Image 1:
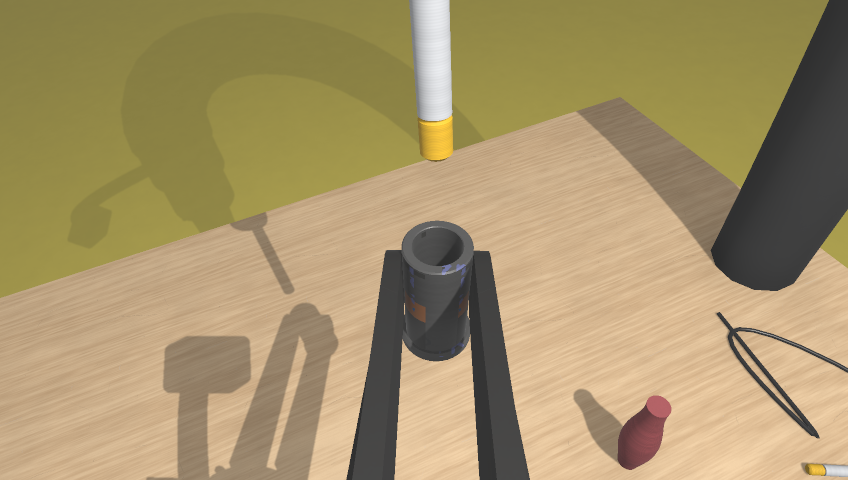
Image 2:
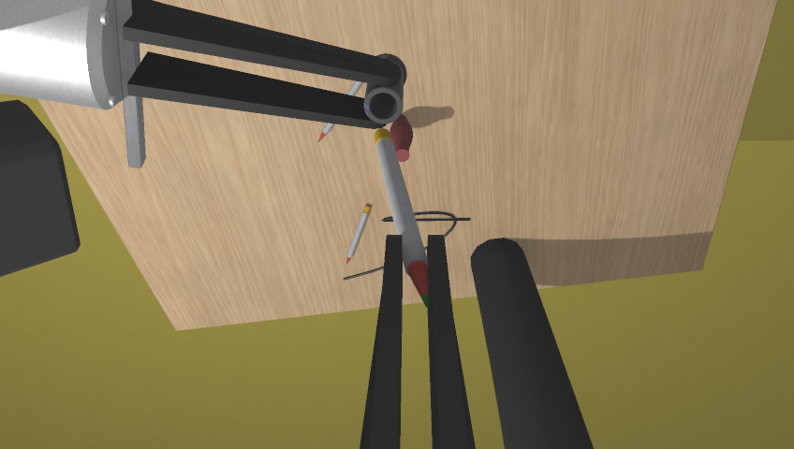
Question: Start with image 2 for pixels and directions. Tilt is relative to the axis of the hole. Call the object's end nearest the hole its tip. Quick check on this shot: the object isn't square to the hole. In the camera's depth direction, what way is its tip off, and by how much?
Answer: Away from the camera, 2°

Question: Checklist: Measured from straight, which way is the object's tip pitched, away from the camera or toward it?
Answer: The tip is pitched 2° away from the camera.

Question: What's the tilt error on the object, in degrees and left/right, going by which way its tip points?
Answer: 9° left
